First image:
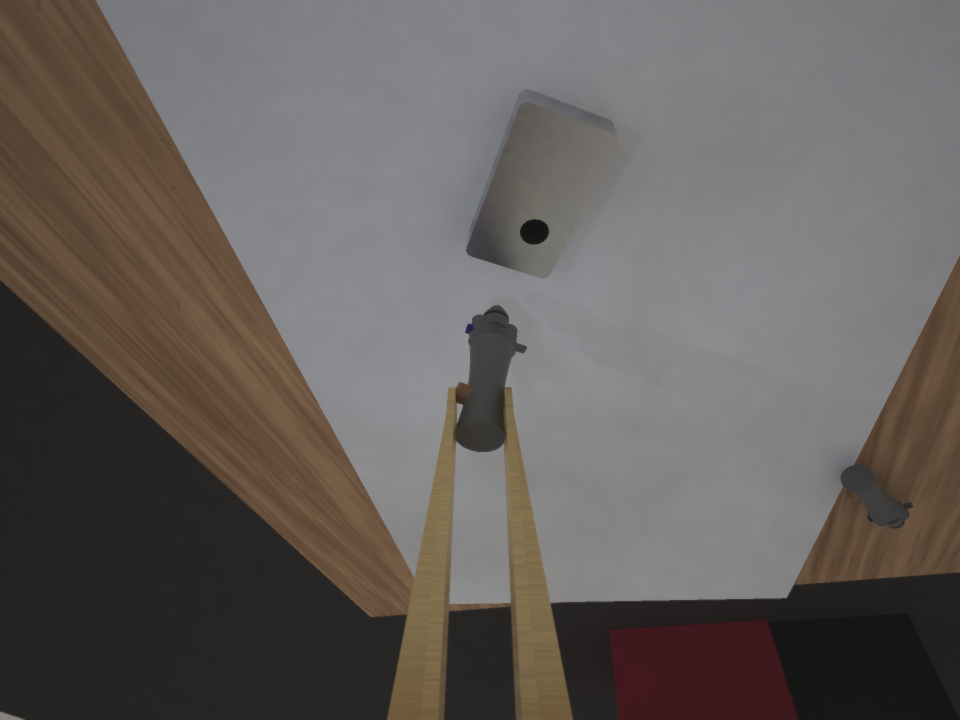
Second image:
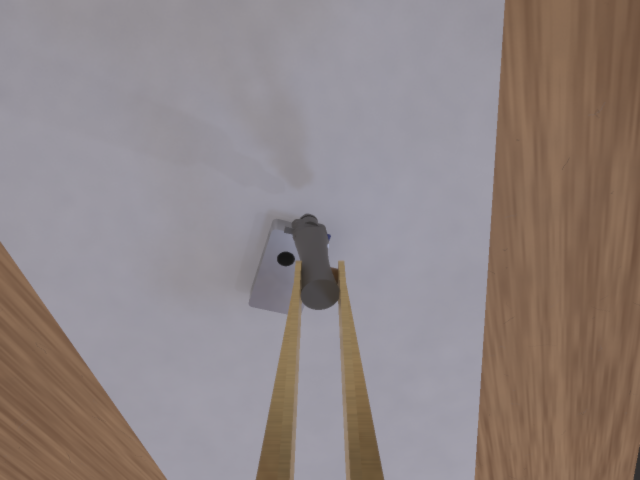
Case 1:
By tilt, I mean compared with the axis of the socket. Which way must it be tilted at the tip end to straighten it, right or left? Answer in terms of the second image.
right
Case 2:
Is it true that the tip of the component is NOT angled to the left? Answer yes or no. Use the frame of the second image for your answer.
no
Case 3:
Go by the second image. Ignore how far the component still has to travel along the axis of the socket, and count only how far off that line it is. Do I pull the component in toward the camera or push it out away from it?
Push it out away from the camera, 30.0 mm.
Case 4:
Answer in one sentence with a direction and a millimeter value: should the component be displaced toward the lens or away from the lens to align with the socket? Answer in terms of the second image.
It should be displaced 30.0 mm away from the lens.
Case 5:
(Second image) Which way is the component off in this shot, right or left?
It's off to the right.
